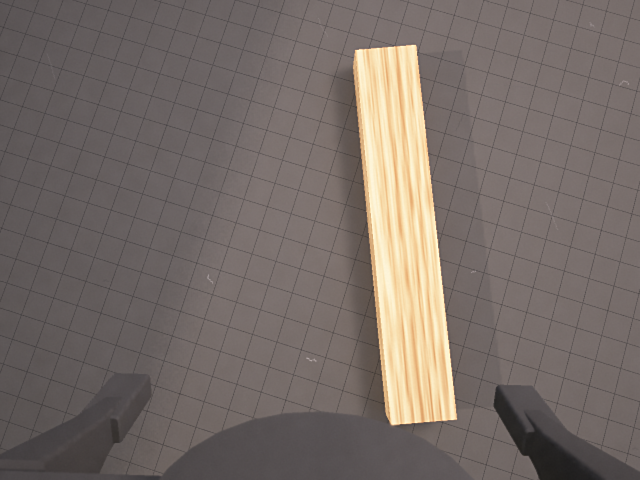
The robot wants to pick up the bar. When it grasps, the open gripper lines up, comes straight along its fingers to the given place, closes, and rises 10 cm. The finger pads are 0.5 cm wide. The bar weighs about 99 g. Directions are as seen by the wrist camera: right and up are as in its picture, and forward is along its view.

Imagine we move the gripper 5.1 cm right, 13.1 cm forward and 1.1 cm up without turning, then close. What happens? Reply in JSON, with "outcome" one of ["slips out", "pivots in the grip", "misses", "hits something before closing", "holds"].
{"outcome": "holds"}

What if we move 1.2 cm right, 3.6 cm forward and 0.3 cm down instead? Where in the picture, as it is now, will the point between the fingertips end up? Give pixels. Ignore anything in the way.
[353, 365]

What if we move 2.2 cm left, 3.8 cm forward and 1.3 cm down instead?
[264, 390]

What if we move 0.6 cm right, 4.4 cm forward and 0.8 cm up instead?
[336, 331]

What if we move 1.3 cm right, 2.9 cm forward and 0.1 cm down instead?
[357, 365]

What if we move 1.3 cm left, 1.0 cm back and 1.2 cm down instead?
[273, 448]

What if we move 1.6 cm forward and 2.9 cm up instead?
[321, 284]

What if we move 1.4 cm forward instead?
[321, 375]

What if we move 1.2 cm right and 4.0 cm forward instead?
[351, 354]
